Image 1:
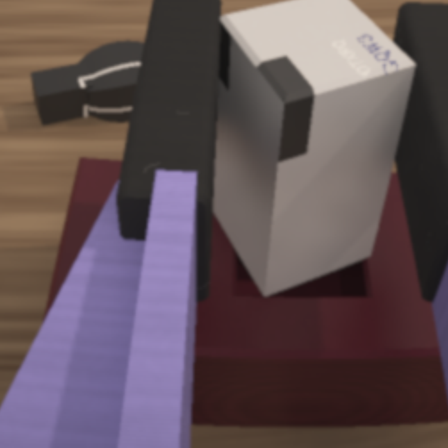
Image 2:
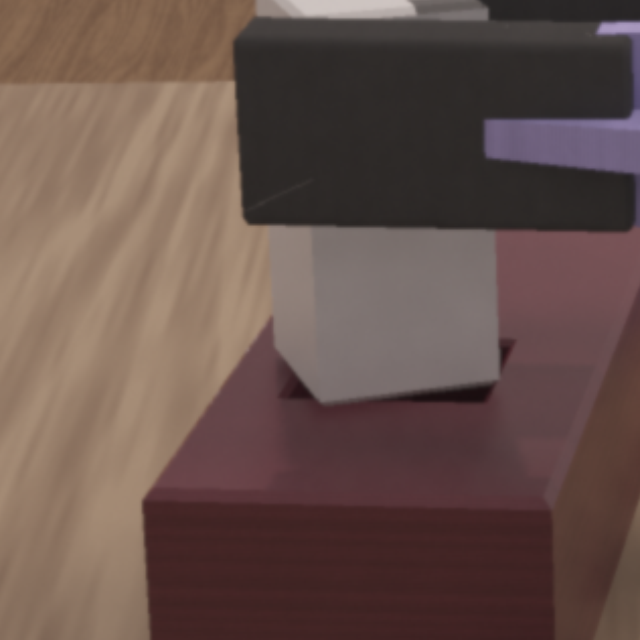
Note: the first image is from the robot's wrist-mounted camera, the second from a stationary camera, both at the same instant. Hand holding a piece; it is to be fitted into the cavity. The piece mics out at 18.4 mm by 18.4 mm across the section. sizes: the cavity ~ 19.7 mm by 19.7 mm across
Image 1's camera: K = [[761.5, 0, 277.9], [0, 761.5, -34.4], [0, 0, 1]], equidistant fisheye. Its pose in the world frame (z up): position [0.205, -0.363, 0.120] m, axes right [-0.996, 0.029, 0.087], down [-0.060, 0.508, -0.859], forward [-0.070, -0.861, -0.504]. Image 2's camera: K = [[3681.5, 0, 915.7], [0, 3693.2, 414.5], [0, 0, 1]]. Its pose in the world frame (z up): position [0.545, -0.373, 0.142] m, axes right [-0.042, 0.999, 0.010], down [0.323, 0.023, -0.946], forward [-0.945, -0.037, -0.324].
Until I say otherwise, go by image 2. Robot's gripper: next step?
Turn the piece 25.5 degrees clockwise, as seen from its back end. Move the piece 1.4 mm right and 1.3 mm away from the camera. Then guide it straight in.
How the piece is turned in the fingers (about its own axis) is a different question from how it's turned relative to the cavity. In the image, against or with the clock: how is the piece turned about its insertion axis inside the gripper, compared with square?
against the clock
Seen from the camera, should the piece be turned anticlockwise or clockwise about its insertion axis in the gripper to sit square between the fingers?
Clockwise
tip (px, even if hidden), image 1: x=290, y=236
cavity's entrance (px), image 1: x=299, y=244
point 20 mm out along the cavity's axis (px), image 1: x=315, y=155
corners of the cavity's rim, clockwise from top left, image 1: x=237, y=196, x=355, y=199, x=368, y=294, x=236, y=292
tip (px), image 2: x=386, y=369
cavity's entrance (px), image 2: x=400, y=368
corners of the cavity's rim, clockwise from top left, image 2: x=323, y=336, x=510, y=340, x=481, y=401, x=284, y=396
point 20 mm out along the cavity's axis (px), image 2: x=393, y=177
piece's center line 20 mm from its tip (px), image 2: x=377, y=178
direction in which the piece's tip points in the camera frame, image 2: [-0.01, 0.94, 0.34]
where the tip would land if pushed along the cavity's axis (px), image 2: x=386, y=372
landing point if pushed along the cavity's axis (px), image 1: x=290, y=238
